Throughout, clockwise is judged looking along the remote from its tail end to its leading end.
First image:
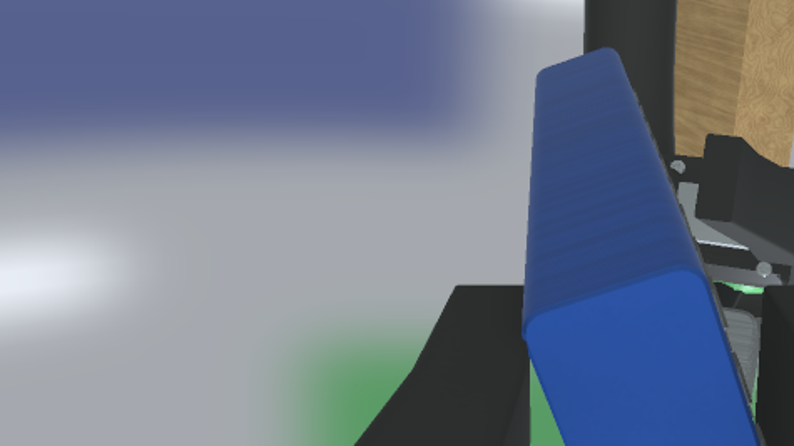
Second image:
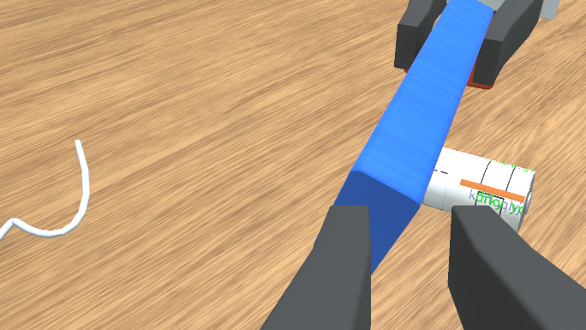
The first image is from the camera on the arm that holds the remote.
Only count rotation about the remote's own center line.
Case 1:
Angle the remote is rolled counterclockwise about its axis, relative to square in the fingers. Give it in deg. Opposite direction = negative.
+19
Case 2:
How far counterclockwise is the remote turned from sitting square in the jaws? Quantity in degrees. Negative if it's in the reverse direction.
+19
